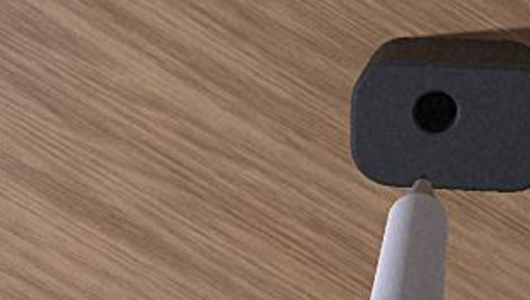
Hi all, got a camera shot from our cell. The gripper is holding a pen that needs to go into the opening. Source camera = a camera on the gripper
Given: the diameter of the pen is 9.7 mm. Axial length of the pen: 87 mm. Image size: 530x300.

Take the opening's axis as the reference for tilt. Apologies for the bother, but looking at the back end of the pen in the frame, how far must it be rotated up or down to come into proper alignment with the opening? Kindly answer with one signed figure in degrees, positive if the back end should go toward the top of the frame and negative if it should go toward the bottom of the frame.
+4°

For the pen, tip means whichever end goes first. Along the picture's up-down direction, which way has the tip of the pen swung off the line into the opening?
Upward

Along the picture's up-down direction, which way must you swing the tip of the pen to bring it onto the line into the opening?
Downward

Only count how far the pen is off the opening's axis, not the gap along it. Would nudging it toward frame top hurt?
Yes

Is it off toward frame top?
Yes

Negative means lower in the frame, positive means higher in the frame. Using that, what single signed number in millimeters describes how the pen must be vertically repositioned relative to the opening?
-4.3 mm
